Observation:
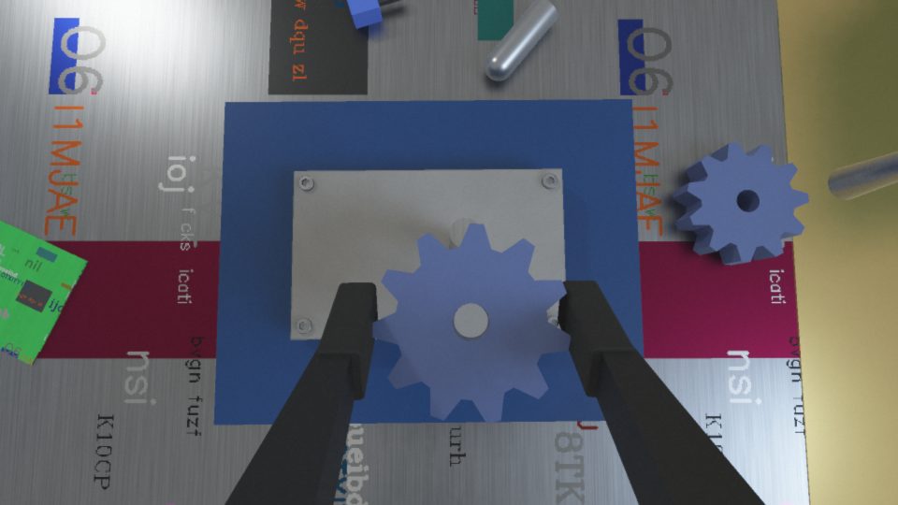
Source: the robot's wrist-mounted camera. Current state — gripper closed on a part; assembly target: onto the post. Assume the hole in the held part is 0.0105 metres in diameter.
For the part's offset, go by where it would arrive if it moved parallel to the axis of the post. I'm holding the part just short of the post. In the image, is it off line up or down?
down
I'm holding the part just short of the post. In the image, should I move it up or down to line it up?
up
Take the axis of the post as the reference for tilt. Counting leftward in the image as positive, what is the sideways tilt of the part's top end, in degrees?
2°
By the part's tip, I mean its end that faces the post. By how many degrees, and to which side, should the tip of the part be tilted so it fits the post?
2° to the left
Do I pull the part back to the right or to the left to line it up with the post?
left
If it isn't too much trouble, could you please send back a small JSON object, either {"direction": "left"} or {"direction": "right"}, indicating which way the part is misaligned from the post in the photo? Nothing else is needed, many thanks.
{"direction": "right"}
